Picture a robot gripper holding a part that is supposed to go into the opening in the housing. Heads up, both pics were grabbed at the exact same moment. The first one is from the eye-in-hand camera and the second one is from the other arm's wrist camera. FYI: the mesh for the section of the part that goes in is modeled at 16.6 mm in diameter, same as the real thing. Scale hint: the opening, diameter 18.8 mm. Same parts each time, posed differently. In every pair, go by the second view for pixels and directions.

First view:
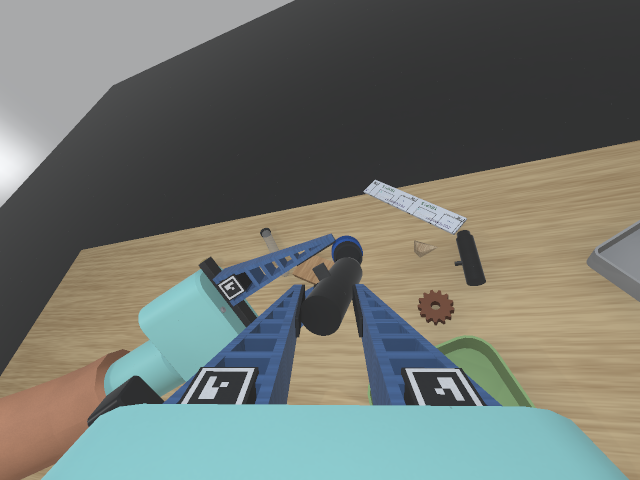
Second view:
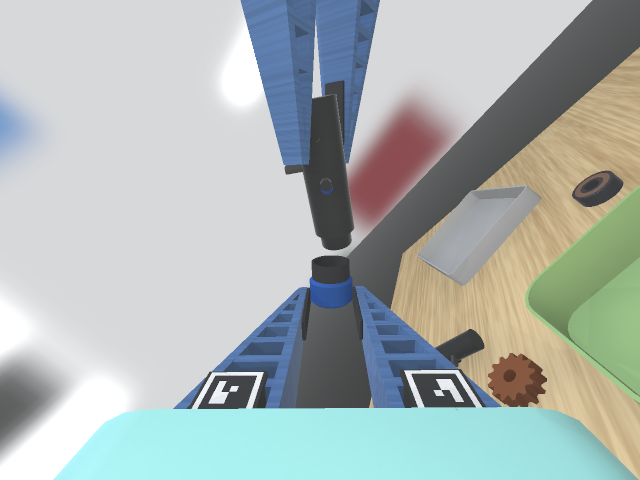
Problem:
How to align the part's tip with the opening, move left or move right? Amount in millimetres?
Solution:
left, 3.9 mm

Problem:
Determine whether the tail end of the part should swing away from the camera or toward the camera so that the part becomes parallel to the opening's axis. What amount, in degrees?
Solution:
away, 13.7°

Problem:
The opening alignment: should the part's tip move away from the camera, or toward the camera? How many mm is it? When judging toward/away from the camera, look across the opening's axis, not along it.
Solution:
away, 2.1 mm

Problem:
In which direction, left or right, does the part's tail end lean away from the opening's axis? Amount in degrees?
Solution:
left, 7.8°

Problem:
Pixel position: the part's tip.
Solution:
(337, 242)

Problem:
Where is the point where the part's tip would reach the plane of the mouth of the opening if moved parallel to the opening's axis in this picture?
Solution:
(337, 262)

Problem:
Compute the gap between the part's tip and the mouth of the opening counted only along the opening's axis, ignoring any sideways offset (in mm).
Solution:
11.1 mm

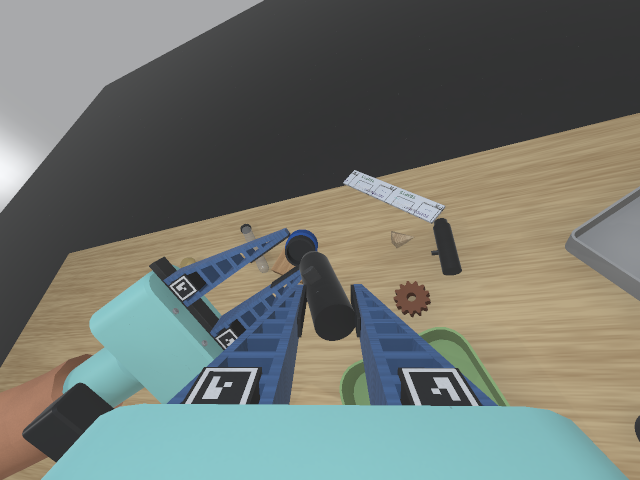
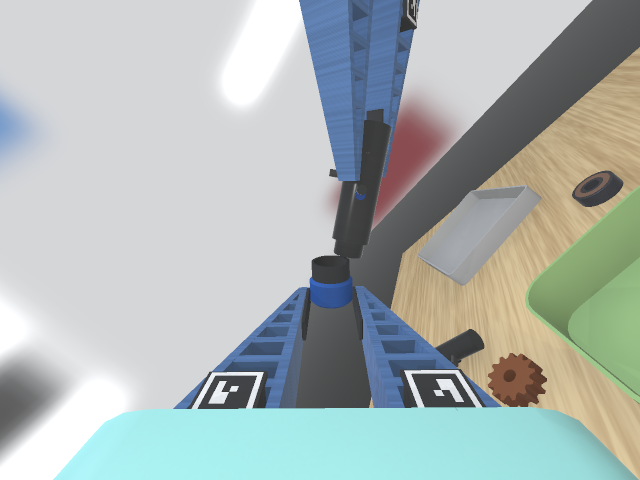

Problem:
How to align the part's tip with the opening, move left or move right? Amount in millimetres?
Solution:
left, 9.8 mm

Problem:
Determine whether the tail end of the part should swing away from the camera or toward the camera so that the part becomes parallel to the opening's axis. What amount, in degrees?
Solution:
toward, 6.5°

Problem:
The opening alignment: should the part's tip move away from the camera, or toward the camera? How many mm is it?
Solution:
toward, 4.6 mm

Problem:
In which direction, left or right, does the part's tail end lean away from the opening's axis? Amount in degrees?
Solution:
right, 11.5°

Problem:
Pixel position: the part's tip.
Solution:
(347, 255)

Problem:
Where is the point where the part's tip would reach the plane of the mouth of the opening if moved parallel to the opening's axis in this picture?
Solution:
(347, 258)

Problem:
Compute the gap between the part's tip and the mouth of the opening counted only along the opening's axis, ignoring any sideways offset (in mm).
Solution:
2.0 mm

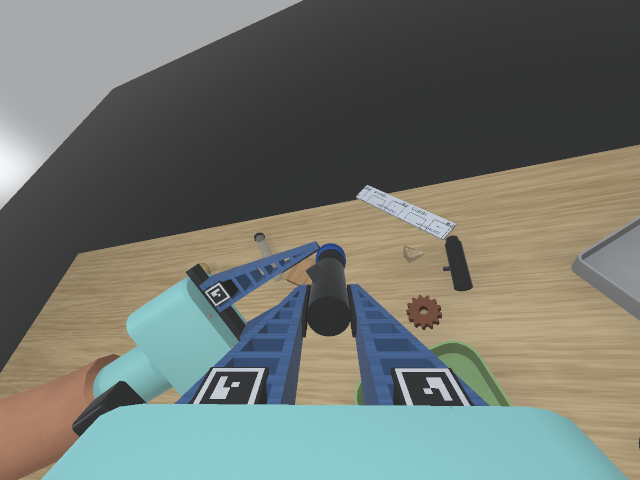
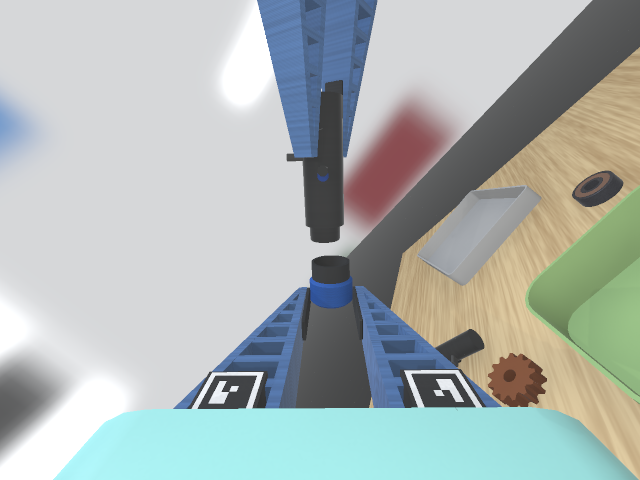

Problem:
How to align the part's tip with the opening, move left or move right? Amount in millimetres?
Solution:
right, 2.6 mm

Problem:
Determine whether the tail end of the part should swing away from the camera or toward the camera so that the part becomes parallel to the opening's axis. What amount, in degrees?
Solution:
away, 0.6°

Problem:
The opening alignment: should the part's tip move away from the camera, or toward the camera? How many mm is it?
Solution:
away, 0.1 mm

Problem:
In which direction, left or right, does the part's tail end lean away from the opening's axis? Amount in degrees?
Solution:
0.0°

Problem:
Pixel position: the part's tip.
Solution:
(325, 239)

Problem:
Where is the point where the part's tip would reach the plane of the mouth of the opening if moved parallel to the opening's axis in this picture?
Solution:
(325, 261)

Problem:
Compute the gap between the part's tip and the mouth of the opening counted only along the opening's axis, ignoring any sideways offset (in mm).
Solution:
12.9 mm

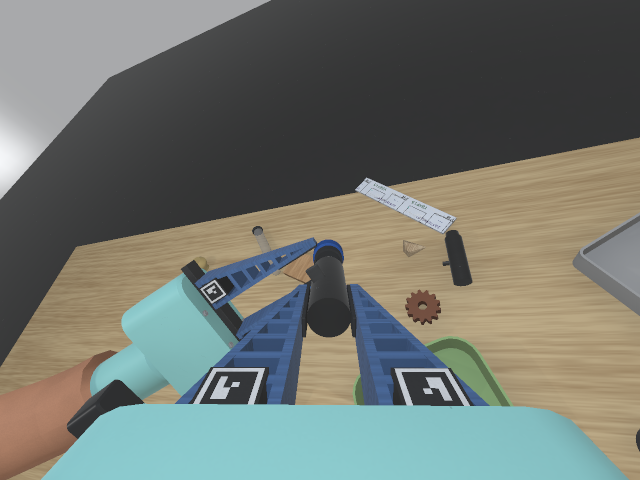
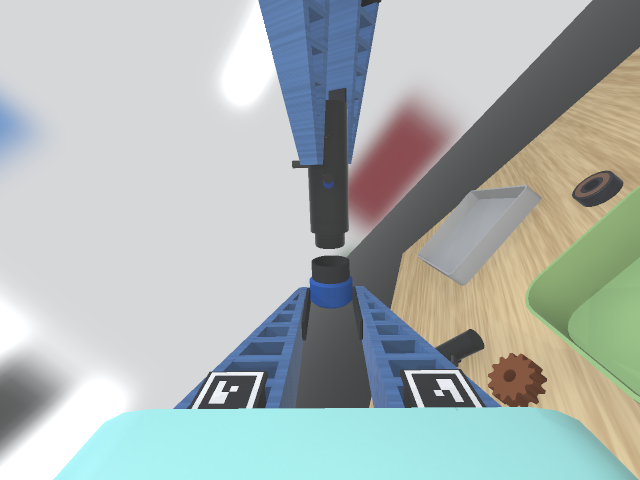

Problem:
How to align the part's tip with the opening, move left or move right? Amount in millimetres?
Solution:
0.0 mm

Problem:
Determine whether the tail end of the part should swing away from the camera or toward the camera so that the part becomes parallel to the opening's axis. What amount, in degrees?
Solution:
0.0°

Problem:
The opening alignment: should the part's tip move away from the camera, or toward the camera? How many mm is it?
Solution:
0.0 mm

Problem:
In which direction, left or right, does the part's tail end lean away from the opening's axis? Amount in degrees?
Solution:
0.0°

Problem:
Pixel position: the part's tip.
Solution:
(330, 245)

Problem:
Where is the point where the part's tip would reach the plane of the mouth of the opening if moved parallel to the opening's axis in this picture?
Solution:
(330, 261)

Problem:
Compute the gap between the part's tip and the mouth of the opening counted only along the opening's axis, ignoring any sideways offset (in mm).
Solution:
9.4 mm

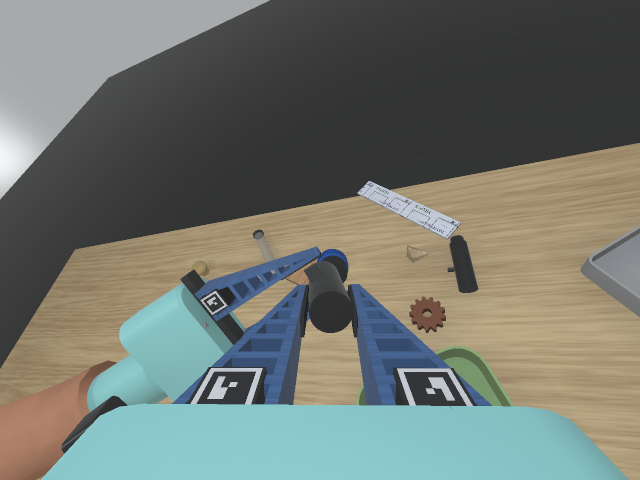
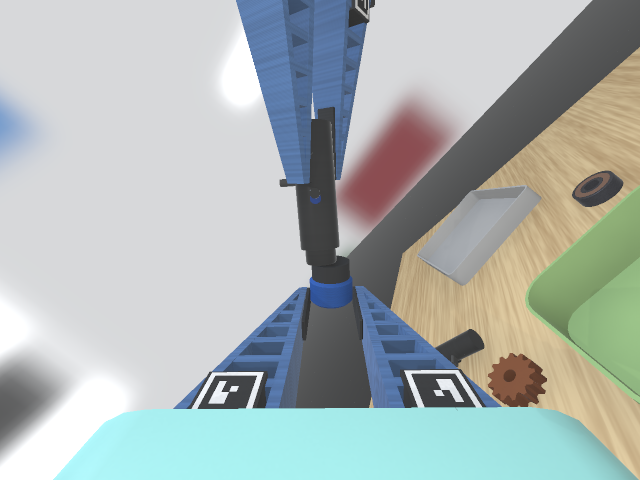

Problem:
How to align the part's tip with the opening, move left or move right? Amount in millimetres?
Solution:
right, 5.1 mm

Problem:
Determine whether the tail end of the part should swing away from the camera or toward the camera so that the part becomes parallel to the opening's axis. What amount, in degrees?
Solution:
toward, 6.7°

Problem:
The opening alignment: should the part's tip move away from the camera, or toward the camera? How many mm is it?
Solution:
away, 5.6 mm

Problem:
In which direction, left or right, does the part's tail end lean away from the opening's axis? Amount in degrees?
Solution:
left, 2.6°

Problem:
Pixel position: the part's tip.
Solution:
(321, 262)

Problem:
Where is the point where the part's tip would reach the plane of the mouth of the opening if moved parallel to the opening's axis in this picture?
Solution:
(321, 264)

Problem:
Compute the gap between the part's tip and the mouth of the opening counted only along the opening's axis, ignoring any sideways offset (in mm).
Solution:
1.1 mm

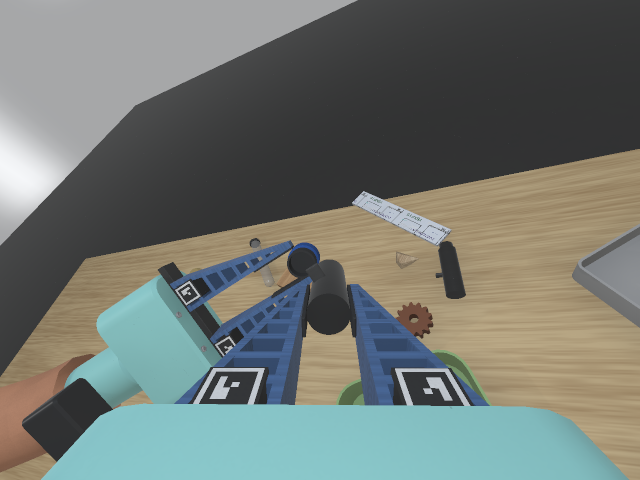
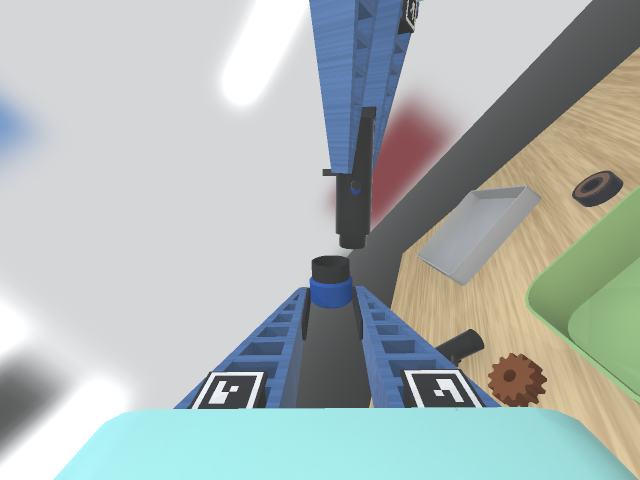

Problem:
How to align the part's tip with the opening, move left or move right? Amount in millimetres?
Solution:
left, 13.2 mm

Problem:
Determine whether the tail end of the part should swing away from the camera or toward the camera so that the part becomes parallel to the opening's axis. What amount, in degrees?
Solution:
toward, 1.4°

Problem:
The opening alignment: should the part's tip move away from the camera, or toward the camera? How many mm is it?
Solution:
toward, 16.6 mm

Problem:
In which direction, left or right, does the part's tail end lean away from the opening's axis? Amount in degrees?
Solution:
right, 1.5°

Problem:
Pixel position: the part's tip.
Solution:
(352, 246)

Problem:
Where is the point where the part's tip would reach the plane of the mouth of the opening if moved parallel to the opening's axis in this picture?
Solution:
(352, 252)

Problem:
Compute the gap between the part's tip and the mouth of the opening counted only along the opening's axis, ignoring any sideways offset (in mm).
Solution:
4.0 mm
